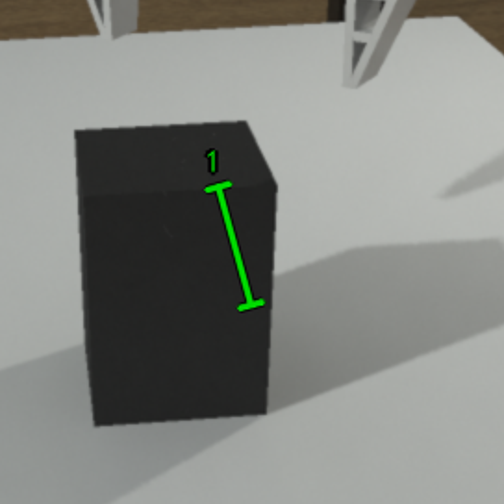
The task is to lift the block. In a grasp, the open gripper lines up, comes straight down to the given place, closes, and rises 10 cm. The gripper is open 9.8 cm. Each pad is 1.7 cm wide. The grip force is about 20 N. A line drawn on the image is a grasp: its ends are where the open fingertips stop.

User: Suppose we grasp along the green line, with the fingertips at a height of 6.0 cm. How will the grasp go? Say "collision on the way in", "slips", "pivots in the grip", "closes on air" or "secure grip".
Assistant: secure grip
